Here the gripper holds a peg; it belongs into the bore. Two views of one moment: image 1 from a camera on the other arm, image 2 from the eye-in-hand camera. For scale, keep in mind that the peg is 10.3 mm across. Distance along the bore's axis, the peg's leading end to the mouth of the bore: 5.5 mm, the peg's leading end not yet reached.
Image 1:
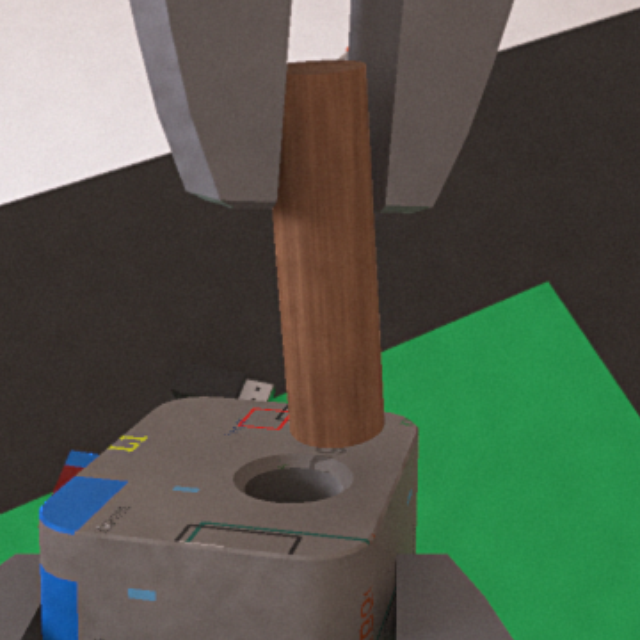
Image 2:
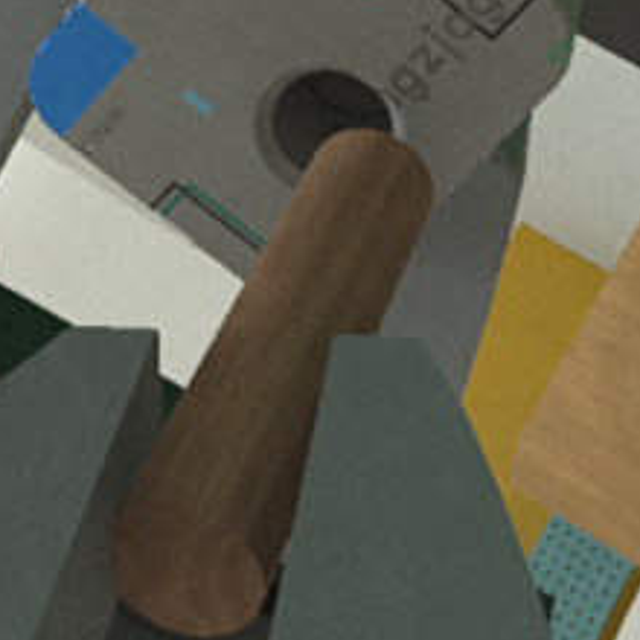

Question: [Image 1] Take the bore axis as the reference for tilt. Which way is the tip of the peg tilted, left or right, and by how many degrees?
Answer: Right, 4 degrees
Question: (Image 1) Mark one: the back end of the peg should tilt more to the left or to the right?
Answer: right
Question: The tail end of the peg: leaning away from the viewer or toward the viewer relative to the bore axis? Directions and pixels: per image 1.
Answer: Toward
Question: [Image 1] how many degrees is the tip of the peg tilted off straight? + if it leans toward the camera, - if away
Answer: -6°
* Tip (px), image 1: (337, 424)
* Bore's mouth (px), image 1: (293, 477)
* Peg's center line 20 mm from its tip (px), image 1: (325, 249)
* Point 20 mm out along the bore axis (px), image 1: (295, 296)
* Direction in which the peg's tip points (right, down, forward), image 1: [0.05, 0.96, 0.26]
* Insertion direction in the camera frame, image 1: [-0.02, 0.99, 0.15]
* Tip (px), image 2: (372, 183)
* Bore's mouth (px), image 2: (329, 133)
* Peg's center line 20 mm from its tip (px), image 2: (289, 352)
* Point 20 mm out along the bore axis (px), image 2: (272, 275)
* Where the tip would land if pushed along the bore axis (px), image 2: (384, 148)
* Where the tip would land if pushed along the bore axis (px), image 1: (336, 472)
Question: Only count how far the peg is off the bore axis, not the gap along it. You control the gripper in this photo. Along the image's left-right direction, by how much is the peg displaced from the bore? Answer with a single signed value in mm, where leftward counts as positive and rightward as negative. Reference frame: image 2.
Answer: -4.8 mm
